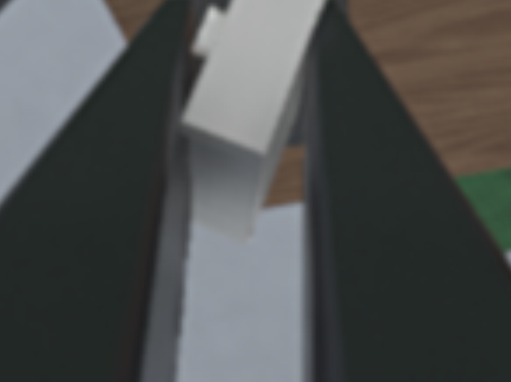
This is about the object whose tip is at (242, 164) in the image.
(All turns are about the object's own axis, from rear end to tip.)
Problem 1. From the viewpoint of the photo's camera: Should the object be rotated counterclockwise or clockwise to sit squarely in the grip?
counterclockwise
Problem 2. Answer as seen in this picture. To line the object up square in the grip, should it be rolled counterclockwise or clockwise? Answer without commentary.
counterclockwise
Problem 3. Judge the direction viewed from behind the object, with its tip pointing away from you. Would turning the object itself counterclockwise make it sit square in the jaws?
yes
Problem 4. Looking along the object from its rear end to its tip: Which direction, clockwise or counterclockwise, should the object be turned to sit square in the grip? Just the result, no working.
counterclockwise
